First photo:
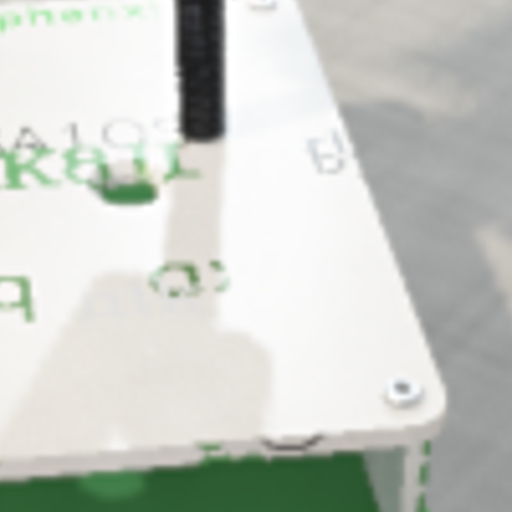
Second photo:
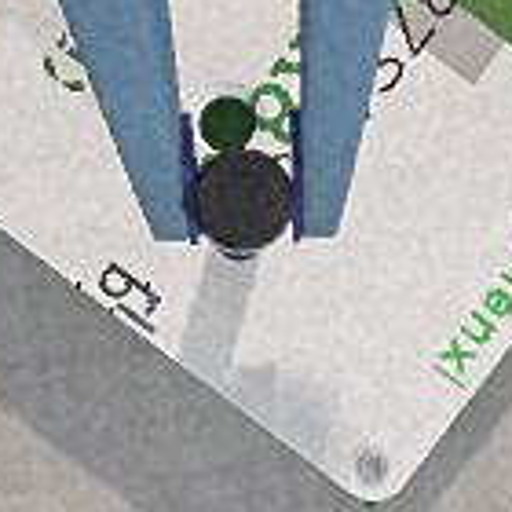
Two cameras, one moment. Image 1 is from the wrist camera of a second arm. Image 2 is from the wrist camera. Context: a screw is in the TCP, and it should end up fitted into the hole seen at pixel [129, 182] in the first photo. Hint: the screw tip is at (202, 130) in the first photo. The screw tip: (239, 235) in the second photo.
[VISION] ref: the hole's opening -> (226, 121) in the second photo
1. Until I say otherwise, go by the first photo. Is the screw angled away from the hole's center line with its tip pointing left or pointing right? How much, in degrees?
2° right
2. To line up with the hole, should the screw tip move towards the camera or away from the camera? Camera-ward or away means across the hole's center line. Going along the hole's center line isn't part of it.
Towards
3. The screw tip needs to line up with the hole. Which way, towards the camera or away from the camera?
Towards
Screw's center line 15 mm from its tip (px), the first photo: (200, 41)
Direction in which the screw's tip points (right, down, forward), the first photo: [0.04, 0.86, 0.50]
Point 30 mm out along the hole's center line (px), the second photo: (216, 79)
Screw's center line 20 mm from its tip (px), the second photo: (240, 220)
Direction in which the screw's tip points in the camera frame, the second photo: [-0.03, -0.02, 1.00]
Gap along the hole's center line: 0.3 mm
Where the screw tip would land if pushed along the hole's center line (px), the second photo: (239, 235)
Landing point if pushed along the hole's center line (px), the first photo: (202, 132)
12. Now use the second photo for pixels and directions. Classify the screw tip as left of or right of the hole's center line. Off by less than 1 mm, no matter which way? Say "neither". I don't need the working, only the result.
Right
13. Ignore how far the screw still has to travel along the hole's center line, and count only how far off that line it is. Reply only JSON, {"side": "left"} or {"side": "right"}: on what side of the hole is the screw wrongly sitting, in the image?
{"side": "right"}
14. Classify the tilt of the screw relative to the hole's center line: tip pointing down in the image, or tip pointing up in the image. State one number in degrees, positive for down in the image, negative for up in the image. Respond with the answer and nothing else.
0
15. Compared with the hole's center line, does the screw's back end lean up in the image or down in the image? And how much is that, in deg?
0°
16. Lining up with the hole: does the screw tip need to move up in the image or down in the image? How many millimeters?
17.2 mm up
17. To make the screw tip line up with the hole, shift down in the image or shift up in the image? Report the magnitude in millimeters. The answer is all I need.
17.2 mm up
